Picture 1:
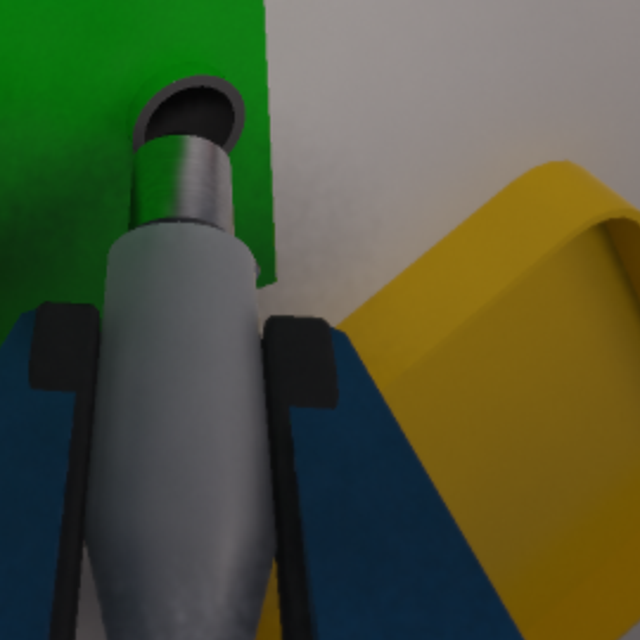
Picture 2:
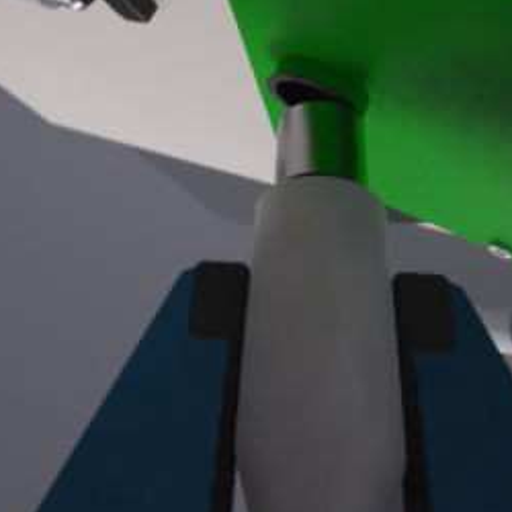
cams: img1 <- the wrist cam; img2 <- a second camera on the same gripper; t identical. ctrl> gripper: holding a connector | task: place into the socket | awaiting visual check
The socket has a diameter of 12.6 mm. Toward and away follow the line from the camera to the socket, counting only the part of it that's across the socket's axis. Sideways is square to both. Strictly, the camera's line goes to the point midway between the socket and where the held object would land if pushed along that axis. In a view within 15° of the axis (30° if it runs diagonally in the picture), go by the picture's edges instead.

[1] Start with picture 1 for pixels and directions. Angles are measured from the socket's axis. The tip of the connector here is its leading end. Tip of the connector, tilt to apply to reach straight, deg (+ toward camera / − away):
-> -6°
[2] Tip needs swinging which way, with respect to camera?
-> Away from the camera.
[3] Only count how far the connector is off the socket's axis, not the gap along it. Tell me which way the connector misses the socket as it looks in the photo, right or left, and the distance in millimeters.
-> Left, 3 millimeters
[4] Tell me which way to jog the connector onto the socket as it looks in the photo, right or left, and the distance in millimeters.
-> Right, 3 millimeters
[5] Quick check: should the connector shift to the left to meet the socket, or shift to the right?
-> It should shift to the right.
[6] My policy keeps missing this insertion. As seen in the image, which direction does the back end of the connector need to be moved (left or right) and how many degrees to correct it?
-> Right, 26 degrees
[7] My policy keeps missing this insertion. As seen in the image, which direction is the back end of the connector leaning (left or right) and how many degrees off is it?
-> Left, 26 degrees
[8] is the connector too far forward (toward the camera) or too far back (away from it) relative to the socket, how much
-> too far back, 1 mm
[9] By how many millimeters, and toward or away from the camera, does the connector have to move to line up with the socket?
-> 1 mm toward the camera.
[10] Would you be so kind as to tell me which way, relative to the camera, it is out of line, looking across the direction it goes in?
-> Away from the camera
